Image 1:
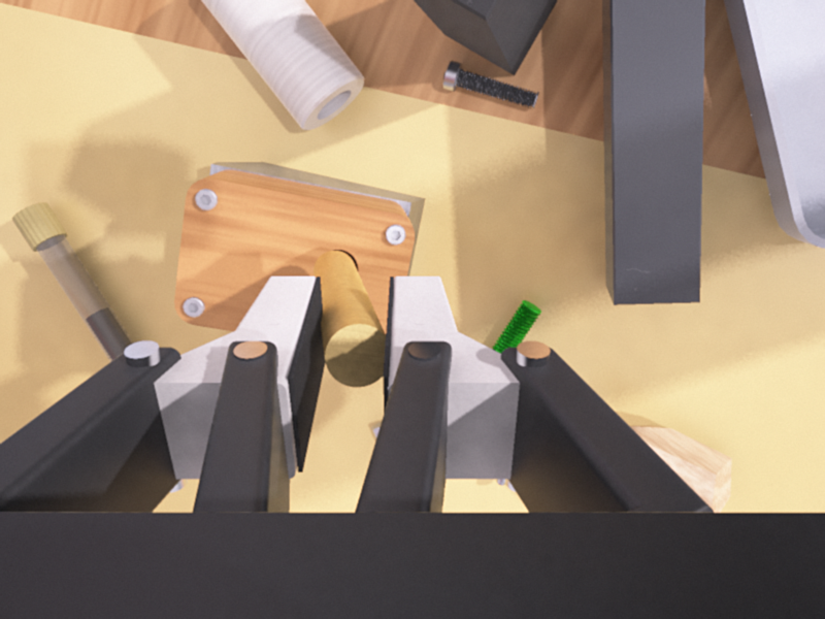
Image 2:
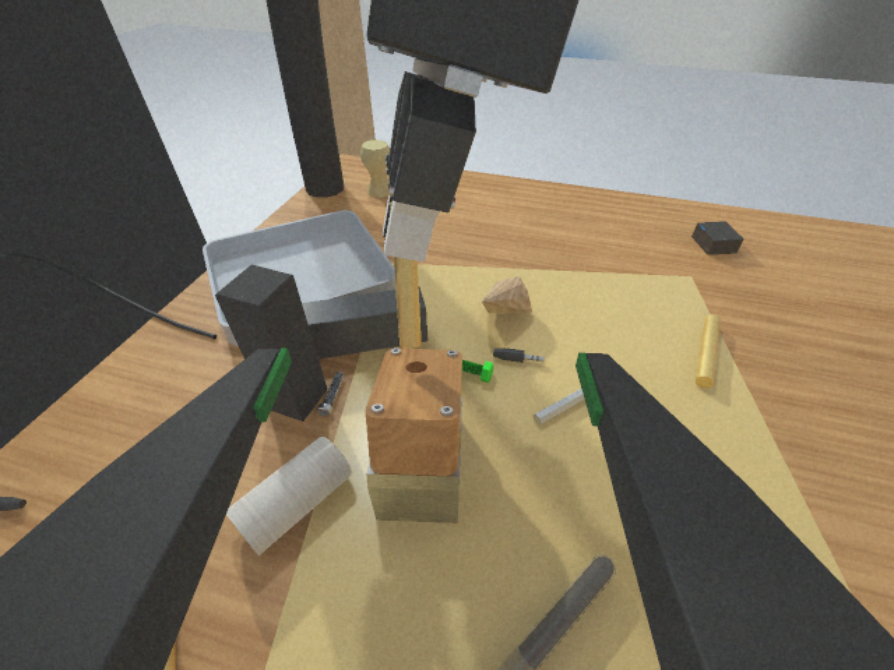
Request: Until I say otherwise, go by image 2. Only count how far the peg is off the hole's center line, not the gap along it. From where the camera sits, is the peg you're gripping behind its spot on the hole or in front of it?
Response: In front
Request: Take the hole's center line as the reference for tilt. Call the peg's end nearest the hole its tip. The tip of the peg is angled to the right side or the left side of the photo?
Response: It is angled to the right side.
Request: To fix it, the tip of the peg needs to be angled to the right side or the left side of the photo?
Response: It needs to be angled to the left side.
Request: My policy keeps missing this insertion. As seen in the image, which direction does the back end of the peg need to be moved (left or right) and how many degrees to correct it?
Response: Right, 2 degrees
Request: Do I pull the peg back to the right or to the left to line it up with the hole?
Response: right
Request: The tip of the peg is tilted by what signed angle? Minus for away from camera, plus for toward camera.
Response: +5°
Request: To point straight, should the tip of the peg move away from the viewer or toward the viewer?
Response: away
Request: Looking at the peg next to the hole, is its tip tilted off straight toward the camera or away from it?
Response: Its tip is tilted off toward the camera.
